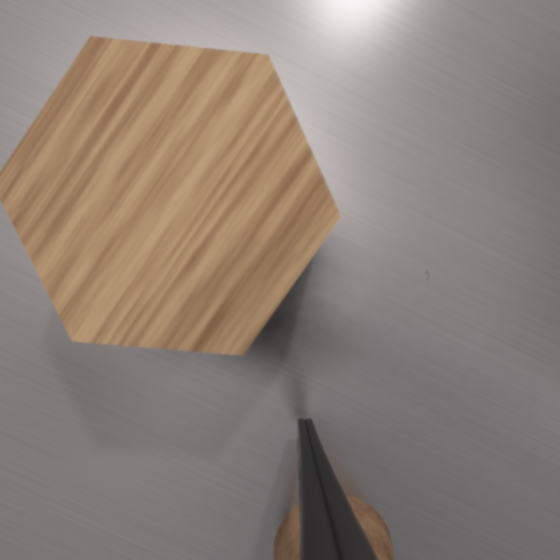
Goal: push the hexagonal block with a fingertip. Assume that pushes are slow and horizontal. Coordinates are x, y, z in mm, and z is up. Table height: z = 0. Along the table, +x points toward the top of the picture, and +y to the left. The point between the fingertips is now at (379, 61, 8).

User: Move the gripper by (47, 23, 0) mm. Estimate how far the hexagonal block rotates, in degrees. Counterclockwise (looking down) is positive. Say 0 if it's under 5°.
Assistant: 0

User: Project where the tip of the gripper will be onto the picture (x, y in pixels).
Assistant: (232, 287)
